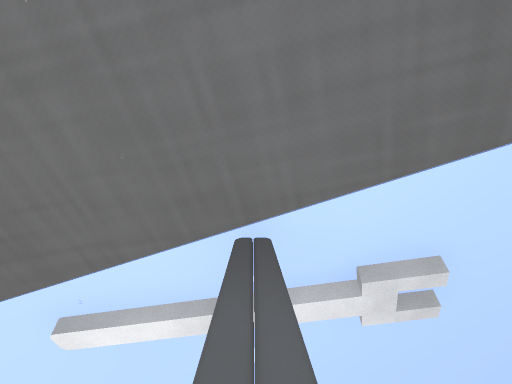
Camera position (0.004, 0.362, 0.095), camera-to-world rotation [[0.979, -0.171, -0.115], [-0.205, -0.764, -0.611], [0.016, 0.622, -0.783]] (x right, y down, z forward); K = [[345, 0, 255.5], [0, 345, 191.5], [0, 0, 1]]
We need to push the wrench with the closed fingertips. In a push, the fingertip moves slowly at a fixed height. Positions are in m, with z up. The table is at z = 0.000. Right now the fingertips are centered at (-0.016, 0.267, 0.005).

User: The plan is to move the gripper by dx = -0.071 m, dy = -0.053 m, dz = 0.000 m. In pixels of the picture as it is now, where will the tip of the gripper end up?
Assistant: (135, 336)

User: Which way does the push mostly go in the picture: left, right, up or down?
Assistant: left

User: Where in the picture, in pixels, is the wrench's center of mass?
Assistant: (255, 310)

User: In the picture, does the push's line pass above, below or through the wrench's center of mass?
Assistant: Above it

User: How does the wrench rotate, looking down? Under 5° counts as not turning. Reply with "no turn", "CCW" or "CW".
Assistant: CCW
